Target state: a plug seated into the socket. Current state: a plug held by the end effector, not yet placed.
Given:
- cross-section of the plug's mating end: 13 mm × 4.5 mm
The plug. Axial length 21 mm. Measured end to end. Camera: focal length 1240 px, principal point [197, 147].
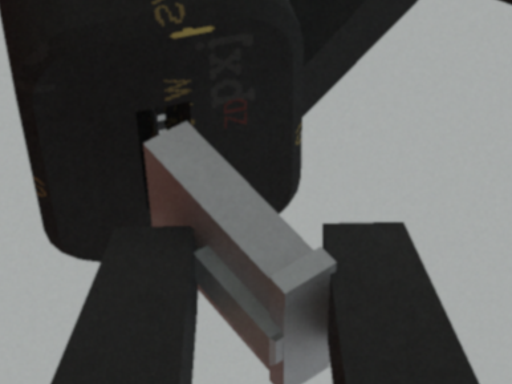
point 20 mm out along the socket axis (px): [215, 318]
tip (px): [167, 180]

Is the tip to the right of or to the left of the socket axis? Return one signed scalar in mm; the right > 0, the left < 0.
-1
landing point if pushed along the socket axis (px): [151, 124]

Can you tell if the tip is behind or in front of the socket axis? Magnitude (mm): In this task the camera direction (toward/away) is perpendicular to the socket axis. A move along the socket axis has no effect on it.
in front, 5 mm

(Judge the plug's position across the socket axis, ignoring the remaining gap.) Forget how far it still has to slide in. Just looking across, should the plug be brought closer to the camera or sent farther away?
farther away

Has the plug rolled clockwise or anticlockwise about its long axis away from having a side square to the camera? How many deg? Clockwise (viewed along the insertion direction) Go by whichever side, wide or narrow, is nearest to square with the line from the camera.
clockwise, 24°
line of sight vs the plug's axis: 55°

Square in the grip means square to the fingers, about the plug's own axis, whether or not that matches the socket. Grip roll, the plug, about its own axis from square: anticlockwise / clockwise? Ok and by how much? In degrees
clockwise, 1°
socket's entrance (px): [167, 157]

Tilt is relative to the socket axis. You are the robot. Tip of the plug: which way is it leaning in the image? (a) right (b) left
b

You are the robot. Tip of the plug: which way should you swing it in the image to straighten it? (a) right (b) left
a

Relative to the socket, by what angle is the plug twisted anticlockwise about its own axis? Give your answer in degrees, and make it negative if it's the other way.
0
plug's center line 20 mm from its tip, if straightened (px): [220, 358]

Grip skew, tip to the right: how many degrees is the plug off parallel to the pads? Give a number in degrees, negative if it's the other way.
-36
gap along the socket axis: 7 mm
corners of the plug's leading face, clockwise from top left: [141, 141], [184, 119], [191, 214], [151, 237]
